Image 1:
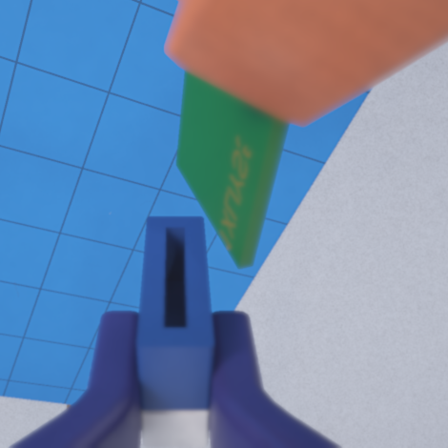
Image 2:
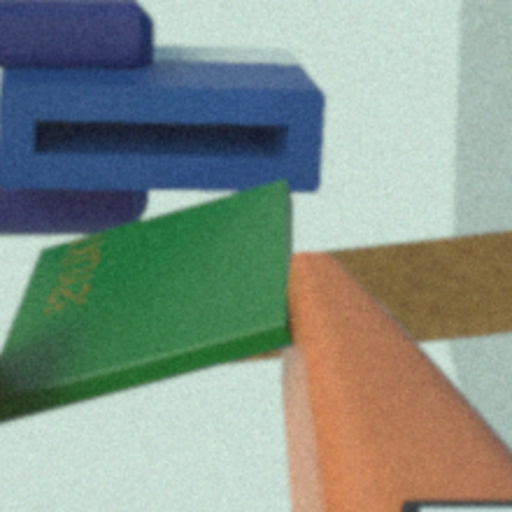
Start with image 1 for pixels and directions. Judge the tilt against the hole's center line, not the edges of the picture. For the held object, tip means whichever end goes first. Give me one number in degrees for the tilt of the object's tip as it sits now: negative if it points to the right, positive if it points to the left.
+5°
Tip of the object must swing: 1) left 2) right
2
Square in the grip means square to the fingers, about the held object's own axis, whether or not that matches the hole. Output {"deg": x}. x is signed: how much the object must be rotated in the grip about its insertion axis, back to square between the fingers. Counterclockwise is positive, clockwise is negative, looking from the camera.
{"deg": -19}
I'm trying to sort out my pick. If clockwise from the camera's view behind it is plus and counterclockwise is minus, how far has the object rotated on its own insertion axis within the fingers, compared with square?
-19°
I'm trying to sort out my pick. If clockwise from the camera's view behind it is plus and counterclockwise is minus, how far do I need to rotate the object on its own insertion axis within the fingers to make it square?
19°
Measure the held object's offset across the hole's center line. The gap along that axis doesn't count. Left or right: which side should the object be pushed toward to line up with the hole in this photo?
left
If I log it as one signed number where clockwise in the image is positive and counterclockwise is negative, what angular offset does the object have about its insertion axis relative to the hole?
-21°
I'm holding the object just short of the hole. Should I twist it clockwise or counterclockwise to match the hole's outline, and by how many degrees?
Clockwise, 21 degrees.
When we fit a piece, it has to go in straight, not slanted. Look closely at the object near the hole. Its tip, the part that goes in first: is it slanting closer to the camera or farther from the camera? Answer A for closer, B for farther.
B
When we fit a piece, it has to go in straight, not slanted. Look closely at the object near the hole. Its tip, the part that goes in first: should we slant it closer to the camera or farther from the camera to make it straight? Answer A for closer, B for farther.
A
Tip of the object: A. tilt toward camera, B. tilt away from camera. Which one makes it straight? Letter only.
A
